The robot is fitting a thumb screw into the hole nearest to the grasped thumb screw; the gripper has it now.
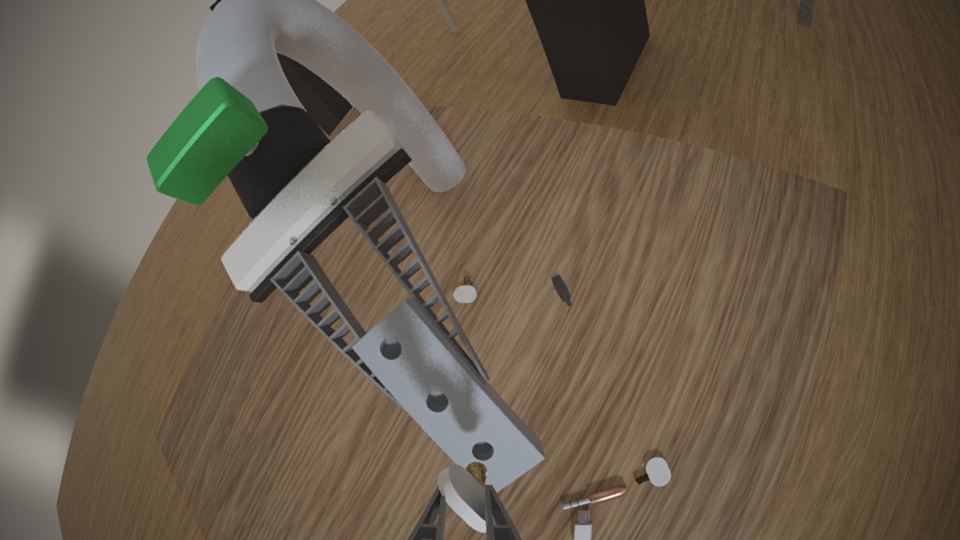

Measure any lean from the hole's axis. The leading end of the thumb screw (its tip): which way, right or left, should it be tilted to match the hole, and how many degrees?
Left, 4°
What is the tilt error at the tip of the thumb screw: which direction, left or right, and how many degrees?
Right, 4°
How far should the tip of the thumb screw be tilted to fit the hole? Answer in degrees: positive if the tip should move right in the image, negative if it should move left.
-4°
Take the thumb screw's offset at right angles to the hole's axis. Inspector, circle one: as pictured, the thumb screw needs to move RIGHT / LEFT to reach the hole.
Right
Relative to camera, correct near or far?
Far
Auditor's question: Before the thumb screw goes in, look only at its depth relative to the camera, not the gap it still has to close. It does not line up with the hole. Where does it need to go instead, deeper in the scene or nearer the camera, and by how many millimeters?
Deeper in the scene, 1 mm
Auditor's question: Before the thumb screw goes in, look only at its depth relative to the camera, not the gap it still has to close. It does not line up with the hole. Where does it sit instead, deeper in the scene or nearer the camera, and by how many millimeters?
Nearer the camera, 1 mm
